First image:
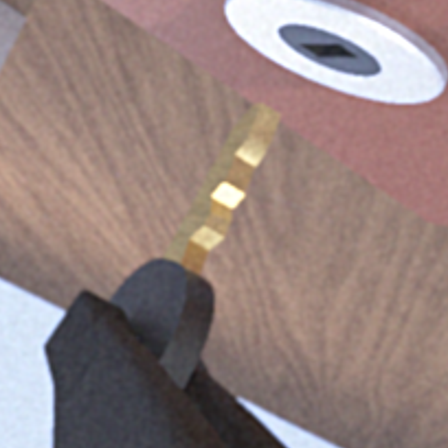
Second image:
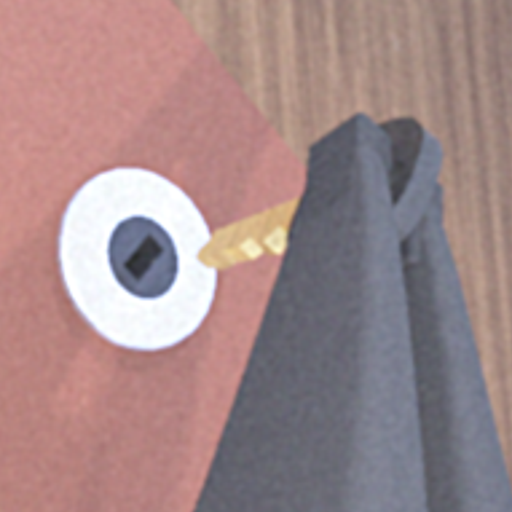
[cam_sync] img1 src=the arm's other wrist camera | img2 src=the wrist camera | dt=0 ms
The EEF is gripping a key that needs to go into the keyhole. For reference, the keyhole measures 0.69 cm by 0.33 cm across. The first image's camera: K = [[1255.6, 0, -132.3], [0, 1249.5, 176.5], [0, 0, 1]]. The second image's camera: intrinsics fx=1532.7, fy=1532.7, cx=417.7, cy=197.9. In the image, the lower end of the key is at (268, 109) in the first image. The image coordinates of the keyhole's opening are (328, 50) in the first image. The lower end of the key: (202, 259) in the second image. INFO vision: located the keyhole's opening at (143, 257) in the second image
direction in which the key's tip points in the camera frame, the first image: [0.48, -0.88, 0.04]
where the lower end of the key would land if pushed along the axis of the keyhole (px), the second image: (160, 273)
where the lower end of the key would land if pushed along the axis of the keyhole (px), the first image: (305, 35)
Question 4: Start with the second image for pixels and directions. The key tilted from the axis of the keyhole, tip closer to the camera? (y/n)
yes
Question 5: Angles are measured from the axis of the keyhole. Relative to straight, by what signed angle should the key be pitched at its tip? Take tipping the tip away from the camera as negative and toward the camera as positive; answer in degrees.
-2°
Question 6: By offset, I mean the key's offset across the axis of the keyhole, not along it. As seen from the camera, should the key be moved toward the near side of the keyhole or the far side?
near
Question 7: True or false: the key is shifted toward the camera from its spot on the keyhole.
False
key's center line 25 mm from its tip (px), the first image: (162, 304)
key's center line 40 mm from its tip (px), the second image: (416, 176)
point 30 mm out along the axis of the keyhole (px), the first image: (210, 284)
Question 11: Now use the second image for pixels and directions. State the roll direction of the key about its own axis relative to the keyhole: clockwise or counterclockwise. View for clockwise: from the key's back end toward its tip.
counterclockwise
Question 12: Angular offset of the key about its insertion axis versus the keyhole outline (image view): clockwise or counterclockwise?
counterclockwise
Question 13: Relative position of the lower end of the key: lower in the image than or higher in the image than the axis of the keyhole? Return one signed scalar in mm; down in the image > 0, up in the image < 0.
+2.9
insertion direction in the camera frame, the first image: [0.47, -0.88, 0.08]
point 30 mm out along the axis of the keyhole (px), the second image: (284, 206)
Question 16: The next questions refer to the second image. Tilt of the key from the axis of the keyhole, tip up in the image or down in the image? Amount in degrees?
down, 1 deg
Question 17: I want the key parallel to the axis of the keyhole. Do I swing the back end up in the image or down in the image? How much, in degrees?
down, 1 deg
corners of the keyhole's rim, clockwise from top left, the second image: (149, 232), (164, 250), (138, 282), (122, 264)
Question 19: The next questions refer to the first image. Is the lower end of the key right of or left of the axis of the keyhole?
left
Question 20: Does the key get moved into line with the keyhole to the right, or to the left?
right
